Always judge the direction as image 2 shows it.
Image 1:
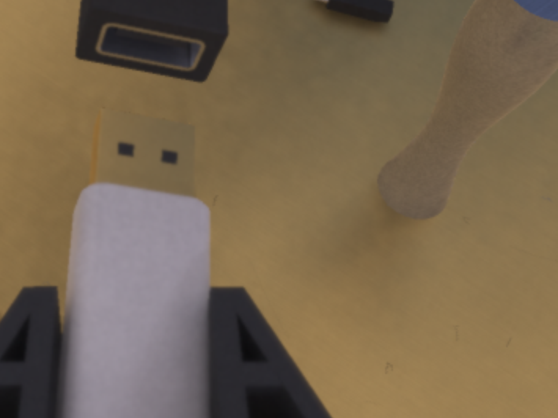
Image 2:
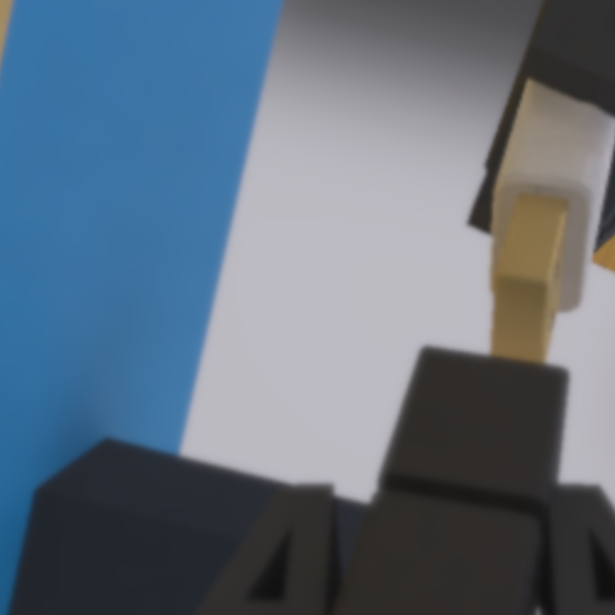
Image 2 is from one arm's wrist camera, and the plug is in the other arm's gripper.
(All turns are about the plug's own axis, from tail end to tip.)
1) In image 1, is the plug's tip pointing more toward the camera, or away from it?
Away
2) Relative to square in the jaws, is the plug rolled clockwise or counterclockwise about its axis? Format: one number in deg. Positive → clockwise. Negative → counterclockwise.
-14
